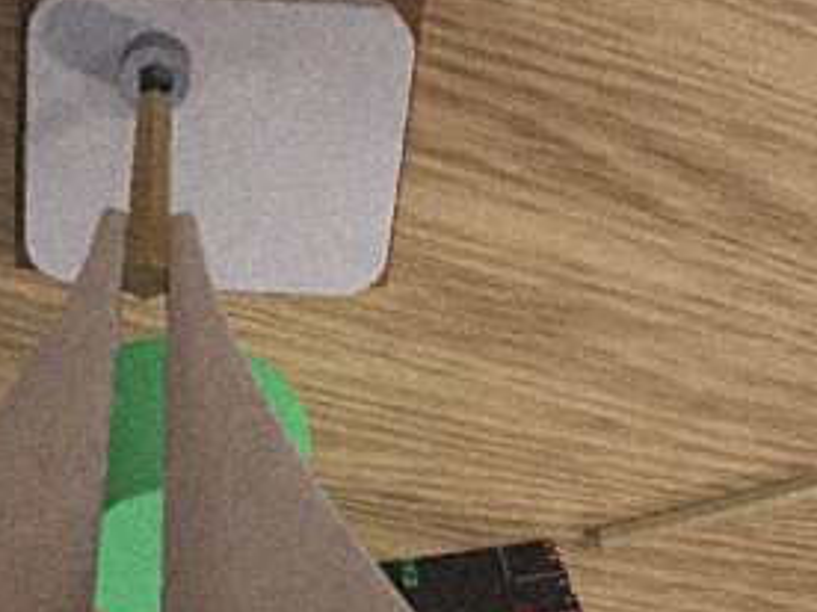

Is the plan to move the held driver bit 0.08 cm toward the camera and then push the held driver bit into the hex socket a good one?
Yes. It's already straight, so go ahead.
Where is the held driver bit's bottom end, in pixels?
[154, 106]
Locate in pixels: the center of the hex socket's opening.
[154, 81]
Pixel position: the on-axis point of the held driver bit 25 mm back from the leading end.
[150, 176]
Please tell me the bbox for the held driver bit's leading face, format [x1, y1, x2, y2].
[137, 89, 171, 123]
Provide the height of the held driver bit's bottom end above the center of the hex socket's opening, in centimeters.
0.84
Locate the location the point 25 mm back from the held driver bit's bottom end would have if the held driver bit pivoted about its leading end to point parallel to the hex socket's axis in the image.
[150, 176]
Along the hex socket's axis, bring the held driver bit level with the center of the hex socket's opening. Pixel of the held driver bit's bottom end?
[155, 87]
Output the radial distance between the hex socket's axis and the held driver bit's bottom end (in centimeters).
0.09
